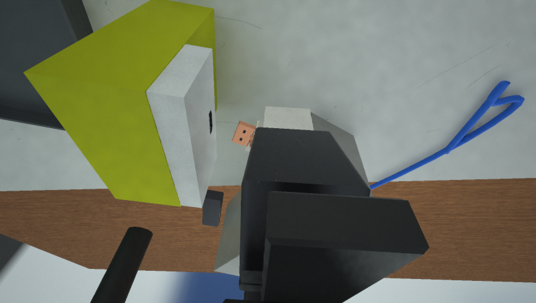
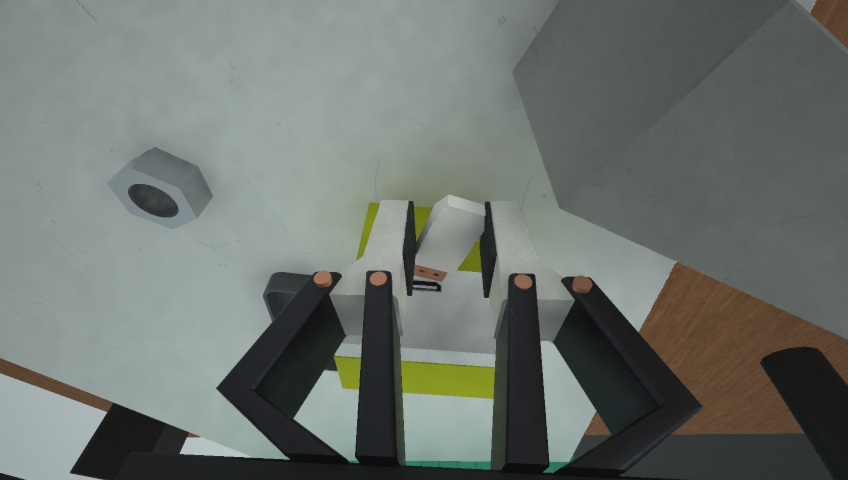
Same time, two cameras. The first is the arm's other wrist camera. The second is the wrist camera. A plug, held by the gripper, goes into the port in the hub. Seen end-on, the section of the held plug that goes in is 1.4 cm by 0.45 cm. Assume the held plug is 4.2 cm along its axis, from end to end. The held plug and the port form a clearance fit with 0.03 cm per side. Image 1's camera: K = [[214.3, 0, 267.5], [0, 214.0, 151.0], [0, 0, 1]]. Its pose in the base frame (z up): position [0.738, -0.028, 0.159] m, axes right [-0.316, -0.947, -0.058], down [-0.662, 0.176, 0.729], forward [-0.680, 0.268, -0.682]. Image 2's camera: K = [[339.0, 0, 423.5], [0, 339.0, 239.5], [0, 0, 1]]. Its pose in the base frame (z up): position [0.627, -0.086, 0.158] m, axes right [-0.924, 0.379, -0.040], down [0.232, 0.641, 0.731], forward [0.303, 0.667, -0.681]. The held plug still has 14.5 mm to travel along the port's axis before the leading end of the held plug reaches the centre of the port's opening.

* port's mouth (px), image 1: (210, 122)
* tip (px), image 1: (235, 130)
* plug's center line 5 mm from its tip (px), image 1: (244, 133)
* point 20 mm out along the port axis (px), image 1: (246, 127)
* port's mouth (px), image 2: (424, 285)
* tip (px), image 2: (425, 274)
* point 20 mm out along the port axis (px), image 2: (428, 258)
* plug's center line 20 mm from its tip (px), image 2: (443, 245)
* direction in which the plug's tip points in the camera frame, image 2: [-0.32, 0.62, 0.72]
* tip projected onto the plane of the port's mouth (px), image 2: (423, 293)
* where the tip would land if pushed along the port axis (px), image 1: (208, 126)
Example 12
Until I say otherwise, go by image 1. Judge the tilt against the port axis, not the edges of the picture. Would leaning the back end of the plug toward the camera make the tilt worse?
No
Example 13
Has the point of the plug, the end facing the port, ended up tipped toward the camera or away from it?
Toward the camera
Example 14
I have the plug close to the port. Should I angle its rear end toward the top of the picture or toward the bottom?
Top
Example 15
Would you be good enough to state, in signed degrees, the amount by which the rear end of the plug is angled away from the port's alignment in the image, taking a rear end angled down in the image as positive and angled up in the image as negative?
+11°
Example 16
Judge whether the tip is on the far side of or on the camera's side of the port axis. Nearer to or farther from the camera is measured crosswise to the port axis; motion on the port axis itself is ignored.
camera's side
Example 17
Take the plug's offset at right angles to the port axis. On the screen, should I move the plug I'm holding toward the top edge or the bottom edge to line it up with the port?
top
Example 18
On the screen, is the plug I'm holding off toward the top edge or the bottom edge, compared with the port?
bottom
